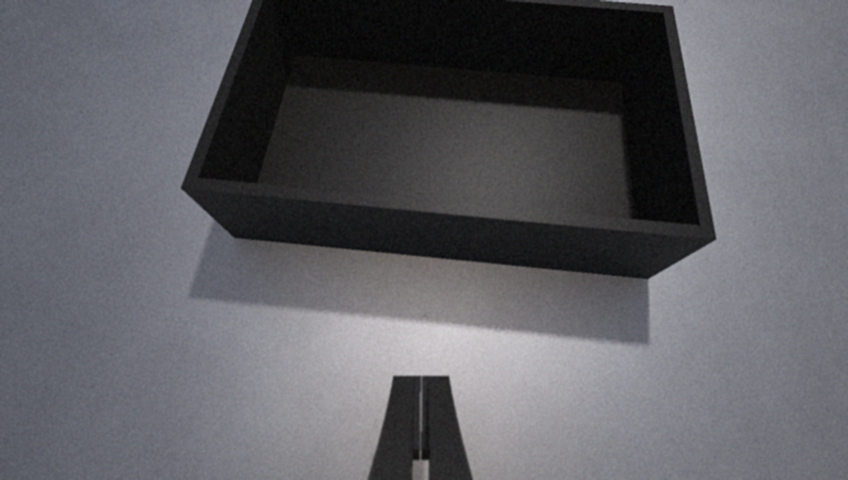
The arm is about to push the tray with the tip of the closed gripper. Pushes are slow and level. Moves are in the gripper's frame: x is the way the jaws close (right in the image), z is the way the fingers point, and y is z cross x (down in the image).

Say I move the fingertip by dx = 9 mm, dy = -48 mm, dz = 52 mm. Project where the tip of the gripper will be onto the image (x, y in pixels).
[450, 158]

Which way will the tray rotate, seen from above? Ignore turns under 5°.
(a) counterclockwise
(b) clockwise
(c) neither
c
